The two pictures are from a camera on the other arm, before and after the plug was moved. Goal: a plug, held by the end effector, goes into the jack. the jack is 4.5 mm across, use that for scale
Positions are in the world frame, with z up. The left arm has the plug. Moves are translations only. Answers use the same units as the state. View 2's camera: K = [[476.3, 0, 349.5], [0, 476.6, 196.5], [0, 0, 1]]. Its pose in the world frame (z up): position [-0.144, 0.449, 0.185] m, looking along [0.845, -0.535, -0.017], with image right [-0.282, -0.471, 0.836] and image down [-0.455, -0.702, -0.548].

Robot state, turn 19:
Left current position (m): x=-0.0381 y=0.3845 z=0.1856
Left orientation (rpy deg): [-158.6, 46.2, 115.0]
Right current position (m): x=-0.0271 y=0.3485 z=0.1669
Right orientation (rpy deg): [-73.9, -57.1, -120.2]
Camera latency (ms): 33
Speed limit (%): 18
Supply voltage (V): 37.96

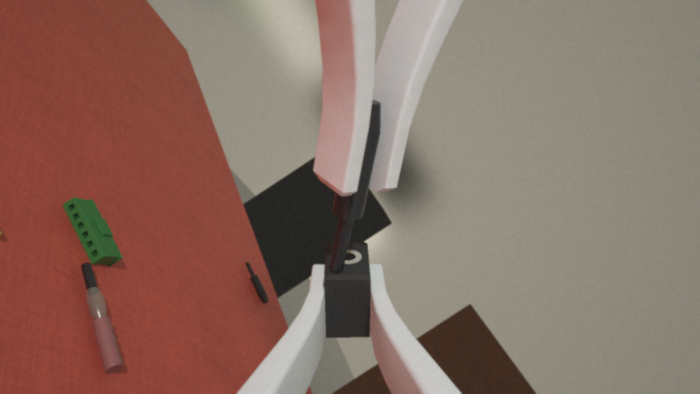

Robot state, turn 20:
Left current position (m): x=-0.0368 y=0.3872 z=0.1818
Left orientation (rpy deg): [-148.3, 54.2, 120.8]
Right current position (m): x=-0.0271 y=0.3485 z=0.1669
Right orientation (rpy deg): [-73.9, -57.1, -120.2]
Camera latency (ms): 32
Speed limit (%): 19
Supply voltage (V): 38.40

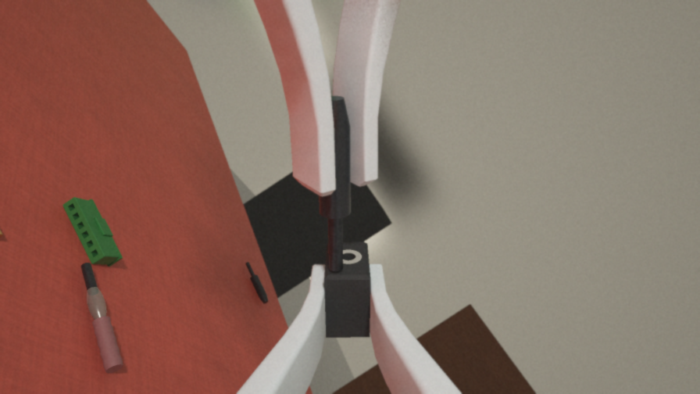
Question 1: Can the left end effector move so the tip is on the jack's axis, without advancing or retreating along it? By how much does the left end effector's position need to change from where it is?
x=0.0064 y=-0.0032 z=0.0044

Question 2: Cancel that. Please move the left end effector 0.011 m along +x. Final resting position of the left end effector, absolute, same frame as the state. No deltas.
x=-0.0258 y=0.3872 z=0.1818

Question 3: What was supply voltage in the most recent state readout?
38.40 V
